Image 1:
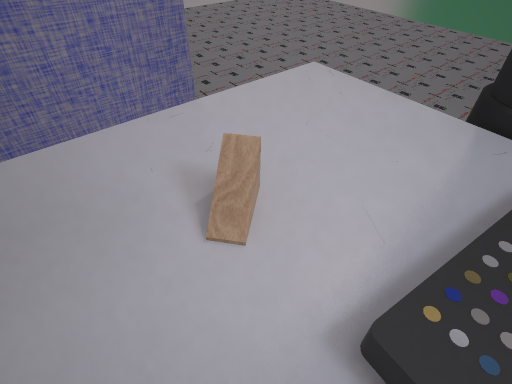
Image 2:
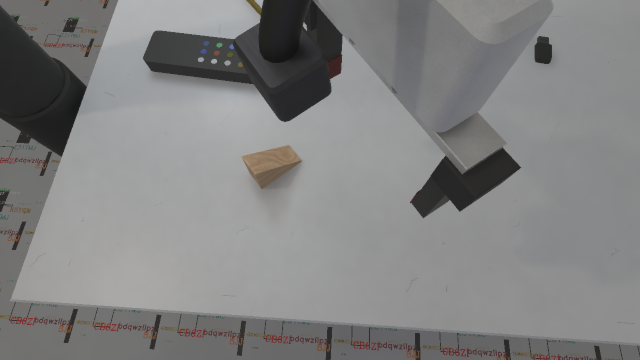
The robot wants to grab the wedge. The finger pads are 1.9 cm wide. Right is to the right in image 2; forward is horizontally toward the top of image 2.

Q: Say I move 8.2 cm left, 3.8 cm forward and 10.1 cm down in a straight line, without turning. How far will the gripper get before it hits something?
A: All the way
